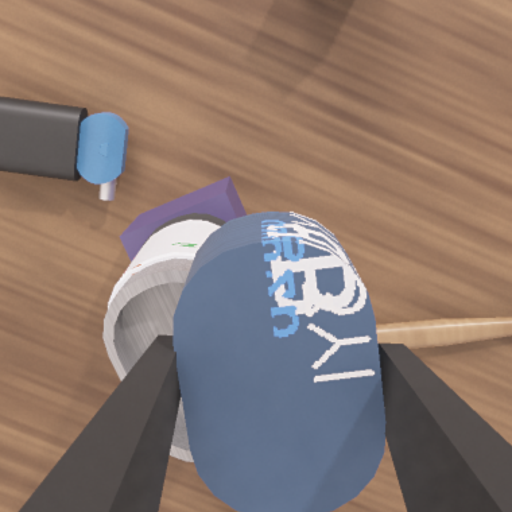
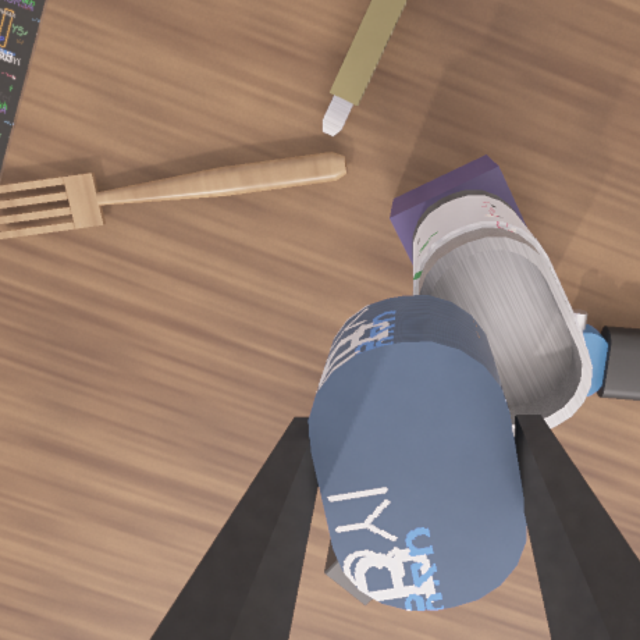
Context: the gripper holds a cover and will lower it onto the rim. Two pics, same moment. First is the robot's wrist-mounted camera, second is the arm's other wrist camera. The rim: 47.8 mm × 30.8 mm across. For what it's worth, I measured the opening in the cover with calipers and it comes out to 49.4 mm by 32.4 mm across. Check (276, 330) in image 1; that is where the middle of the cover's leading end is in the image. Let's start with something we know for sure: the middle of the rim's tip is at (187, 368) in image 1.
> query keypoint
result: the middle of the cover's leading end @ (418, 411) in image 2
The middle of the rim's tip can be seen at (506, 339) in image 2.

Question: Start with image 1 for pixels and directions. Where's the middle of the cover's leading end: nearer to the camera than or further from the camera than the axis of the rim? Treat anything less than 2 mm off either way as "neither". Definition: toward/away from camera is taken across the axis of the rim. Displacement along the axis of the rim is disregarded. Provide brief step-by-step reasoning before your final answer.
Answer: Image 1: leading end at (276, 330), rim at (187, 368)
Image 2: leading end at (418, 411), rim at (506, 339)
Let g be the gap along the axis, d the offset away from image 1's camera, and s the offset to the right in image 1
s ≈ 18.9 mm
In image 1 it looks -11.9 mm out along the axis: 0.42 g + 0.9 d - 0.13 s = -11.9
In image 2 it looks 8.1 mm out along the axis: 0.38 g - 0.85 d - 0.36 s = 8.1
Solving: g = 7.7 mm, d = -14.1 mm
Answer: Nearer

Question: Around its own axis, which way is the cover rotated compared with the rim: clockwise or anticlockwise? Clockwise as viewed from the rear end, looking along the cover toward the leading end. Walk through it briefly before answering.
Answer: Across its leading end, its midline runs from (195, 340) to (357, 320)
Matched to the rim, that would run from (201, 360) to (352, 299)
So it's rolled about 16° clockwise
Answer: Clockwise

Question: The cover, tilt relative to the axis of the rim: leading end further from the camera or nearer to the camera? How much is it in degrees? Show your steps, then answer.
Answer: If it were straight, the cover would be seen about 21° from end-on
It's seen about 21° from end-on
Its rear end leans 21 - 21 = 0°
Answer: 0°

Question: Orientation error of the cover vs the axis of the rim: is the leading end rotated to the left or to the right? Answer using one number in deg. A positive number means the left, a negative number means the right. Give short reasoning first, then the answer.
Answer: Leading end at (276, 330)
20 mm back along its center line: (279, 370)
If it were straight, that would be at (279, 370)
The difference has a component of 0.0 px to the left
At about 5.38 px/mm, that's 0.0 / 5.38 = 0.0 mm
Its rear end leans asin(0.0 / 20) = 0° that way
Answer: 0

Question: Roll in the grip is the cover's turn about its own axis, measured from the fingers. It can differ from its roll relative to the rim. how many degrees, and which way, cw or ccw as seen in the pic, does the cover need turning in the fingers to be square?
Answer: 9° cw

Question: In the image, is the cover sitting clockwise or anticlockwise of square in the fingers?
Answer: anticlockwise

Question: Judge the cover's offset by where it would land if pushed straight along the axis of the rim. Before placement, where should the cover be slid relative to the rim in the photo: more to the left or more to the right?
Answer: It should be slid more to the left.

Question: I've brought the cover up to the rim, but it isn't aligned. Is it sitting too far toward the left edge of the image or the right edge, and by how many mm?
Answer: The right edge, 18.9 mm
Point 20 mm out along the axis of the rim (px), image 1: (177, 411)
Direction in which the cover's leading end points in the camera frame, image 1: [0.00, -0.17, 0.98]
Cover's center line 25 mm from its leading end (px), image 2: (419, 476)
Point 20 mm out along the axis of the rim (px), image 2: (520, 377)
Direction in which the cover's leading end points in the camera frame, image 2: [0.00, -0.20, 0.98]
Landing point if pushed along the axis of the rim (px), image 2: (418, 395)
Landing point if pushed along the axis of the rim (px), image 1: (275, 318)
